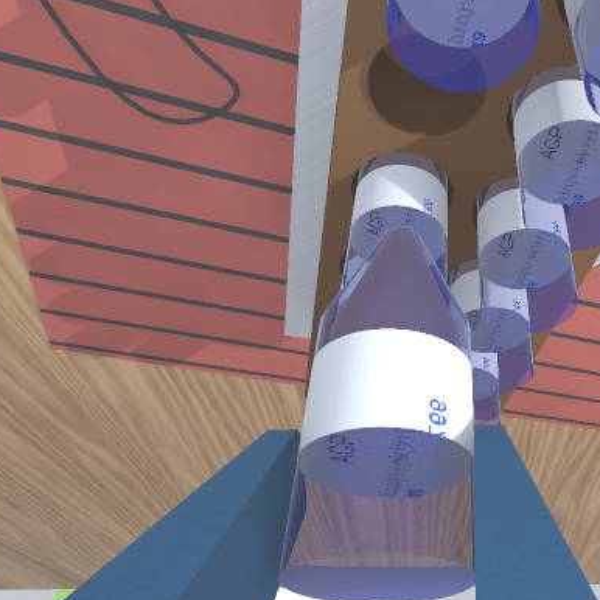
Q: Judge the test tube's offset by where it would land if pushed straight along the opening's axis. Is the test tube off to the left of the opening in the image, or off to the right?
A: It's off to the left.
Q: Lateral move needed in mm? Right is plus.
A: 3 mm
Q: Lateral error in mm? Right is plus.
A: -3 mm
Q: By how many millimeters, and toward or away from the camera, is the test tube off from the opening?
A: 2 mm away from the camera.
